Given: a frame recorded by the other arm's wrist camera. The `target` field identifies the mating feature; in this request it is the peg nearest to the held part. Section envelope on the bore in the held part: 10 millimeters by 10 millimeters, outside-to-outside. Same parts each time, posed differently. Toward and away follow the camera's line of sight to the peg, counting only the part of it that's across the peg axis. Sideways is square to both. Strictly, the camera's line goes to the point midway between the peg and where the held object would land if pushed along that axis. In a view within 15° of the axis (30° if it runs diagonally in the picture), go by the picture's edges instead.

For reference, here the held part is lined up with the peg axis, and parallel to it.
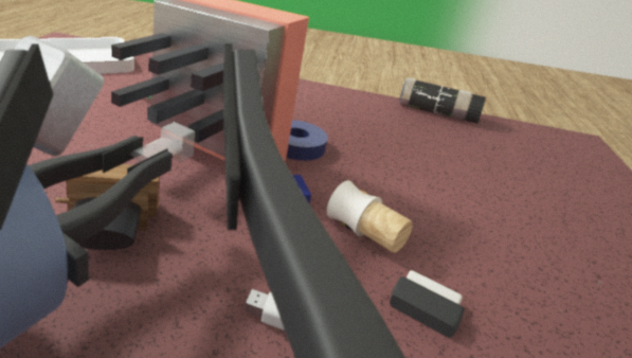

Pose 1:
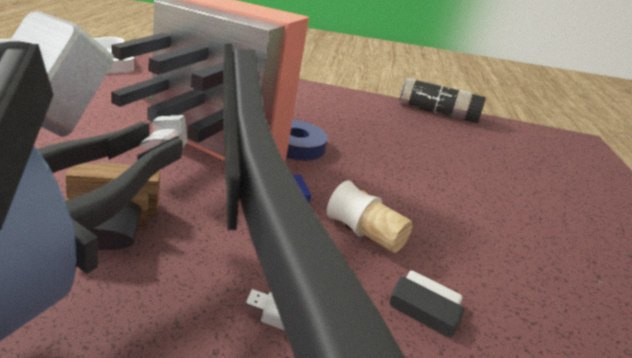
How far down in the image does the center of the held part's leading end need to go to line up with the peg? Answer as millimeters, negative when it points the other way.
7.9
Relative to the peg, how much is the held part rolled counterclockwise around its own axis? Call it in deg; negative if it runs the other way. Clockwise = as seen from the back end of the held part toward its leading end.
15
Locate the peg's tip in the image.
[193, 134]

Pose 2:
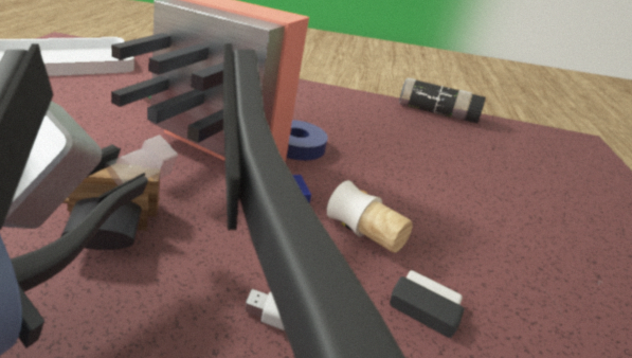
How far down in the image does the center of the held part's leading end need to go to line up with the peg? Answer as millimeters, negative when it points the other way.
-3.4
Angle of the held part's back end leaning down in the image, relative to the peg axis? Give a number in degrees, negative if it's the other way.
-3
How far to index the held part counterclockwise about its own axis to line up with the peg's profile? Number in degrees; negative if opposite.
21
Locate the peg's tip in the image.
[193, 134]

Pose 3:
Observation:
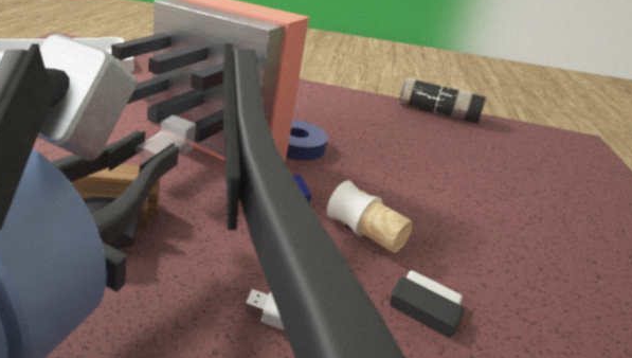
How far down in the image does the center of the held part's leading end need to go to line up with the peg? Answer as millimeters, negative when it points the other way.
4.2
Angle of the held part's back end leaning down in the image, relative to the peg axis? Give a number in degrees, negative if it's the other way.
5
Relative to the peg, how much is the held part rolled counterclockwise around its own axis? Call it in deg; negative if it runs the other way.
-2
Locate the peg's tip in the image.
[193, 134]
